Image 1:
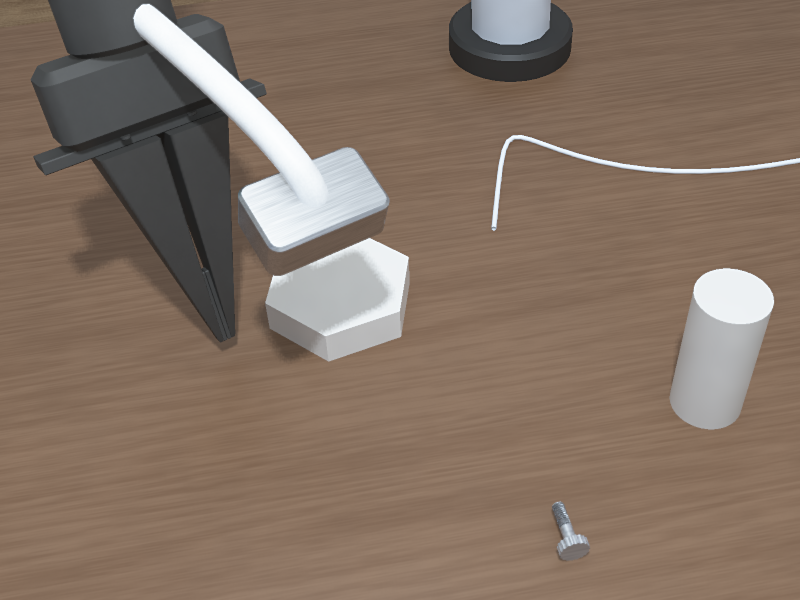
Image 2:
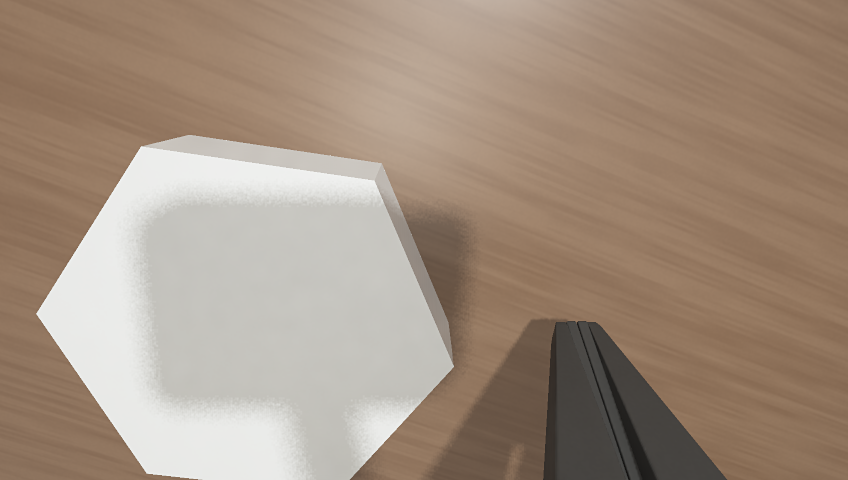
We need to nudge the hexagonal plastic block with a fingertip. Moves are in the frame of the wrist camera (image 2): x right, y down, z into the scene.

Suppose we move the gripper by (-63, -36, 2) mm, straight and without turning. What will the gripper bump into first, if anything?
The hexagonal plastic block

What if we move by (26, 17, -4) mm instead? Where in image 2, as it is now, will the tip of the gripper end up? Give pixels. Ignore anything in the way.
(699, 411)

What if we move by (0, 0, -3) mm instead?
(577, 331)
